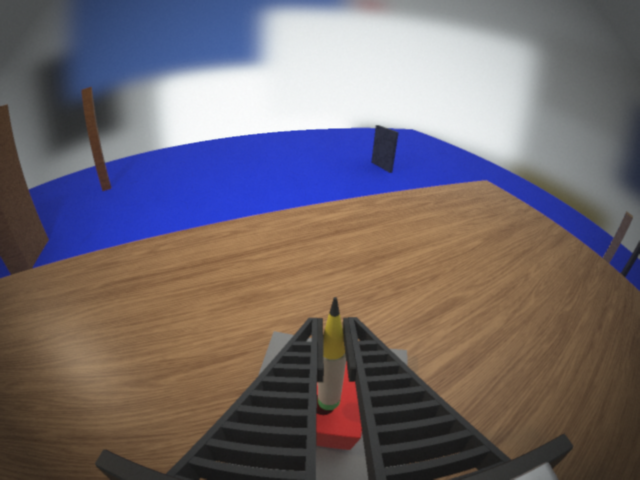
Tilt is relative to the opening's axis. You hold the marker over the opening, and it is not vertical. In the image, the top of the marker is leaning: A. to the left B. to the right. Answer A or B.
A
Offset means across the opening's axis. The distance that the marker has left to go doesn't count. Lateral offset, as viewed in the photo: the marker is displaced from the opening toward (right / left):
Right
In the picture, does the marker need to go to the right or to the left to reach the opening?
It needs to go to the left.
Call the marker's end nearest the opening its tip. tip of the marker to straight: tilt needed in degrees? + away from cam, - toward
+3°
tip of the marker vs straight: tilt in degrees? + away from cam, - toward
-3°
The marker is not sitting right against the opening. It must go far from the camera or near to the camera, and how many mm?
Far from the camera, by 1.2 mm.
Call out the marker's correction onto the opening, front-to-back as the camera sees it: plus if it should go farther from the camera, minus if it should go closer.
+1.2 mm
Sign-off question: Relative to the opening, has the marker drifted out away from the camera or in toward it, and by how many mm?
In toward the camera, 1.2 mm
